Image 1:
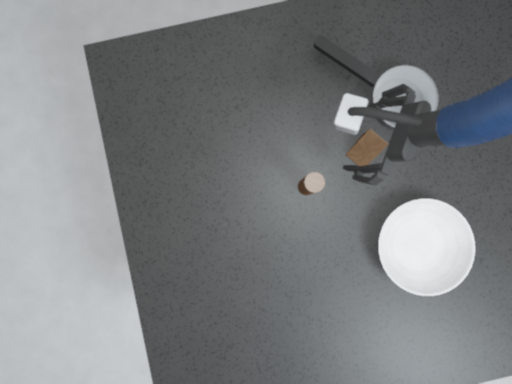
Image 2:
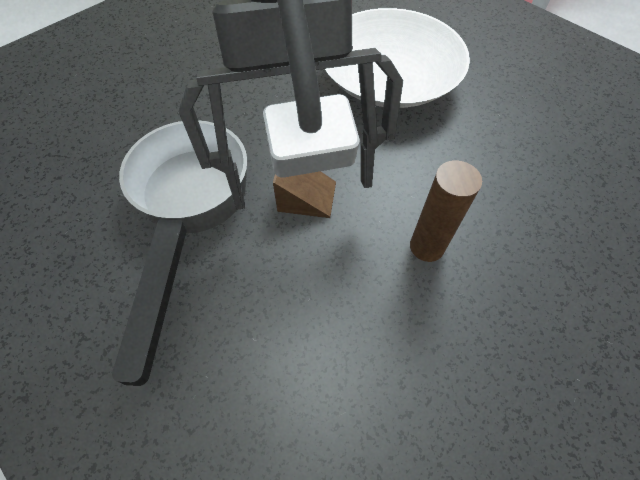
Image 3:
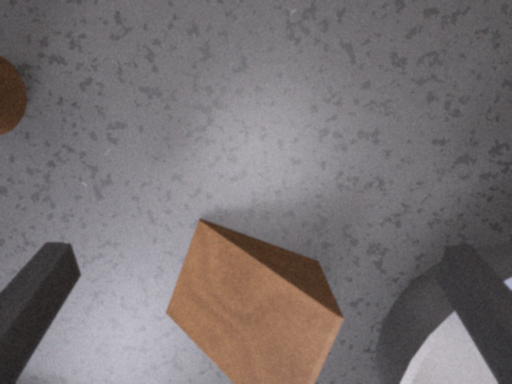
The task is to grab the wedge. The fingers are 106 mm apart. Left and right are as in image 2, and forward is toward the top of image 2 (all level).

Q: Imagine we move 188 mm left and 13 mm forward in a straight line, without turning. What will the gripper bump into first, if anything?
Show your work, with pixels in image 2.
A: Path of the gripper's tip: (304, 194) to (97, 182)
Height above the table: 45 mm to 45 mm
After 73 mm, a finger hits the wedge at (280, 176).
Answer: The wedge
